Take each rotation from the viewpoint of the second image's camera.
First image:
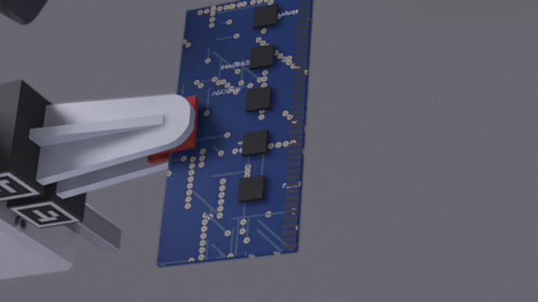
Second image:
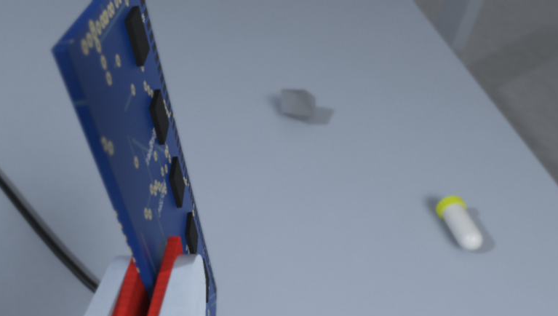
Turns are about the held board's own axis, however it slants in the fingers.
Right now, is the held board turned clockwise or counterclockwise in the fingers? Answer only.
counterclockwise

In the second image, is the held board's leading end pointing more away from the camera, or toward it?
away
